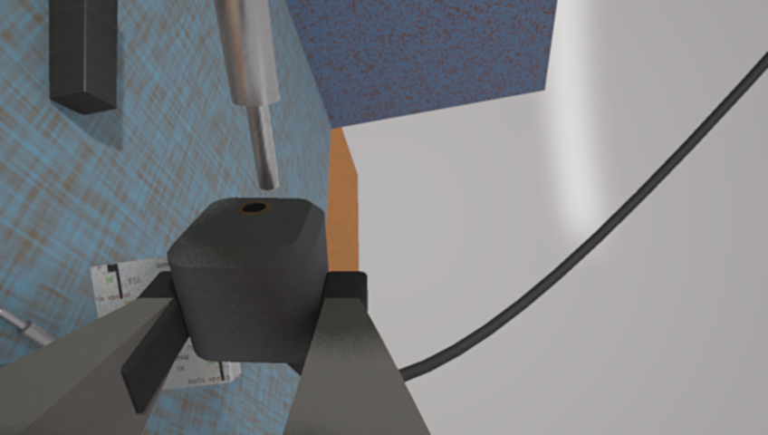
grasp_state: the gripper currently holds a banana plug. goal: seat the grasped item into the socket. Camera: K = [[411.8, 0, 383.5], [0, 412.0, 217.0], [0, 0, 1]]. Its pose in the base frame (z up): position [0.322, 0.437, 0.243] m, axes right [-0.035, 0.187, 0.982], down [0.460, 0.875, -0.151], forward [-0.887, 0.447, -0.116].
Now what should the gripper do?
Swing the banana plug's rear end 5° to the far side, pivoting on its tip. Move the banana plug 3.4 mm left and 7.8 mm to the near side. Then push it straight in.
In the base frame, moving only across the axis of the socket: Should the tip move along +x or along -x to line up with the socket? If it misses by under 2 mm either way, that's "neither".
+x
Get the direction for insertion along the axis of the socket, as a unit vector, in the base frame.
[0.00, 0.98, -0.19]
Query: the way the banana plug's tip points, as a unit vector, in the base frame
[-0.08, 0.98, -0.20]
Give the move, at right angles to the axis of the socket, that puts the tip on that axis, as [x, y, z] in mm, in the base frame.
[8.5, -0.1, -0.5]
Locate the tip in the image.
(269, 188)
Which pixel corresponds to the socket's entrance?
(254, 207)
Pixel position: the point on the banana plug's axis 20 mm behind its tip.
(254, 88)
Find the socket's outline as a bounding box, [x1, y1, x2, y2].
[242, 202, 265, 212]
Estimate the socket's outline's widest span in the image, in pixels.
24
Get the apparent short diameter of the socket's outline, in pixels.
10
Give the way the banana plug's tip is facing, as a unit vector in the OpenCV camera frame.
[-0.02, 0.85, 0.53]
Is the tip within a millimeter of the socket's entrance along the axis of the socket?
Yes
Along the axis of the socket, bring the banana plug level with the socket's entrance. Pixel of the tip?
(269, 189)
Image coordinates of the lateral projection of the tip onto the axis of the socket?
(253, 206)
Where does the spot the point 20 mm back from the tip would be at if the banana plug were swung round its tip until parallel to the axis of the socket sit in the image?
(255, 86)
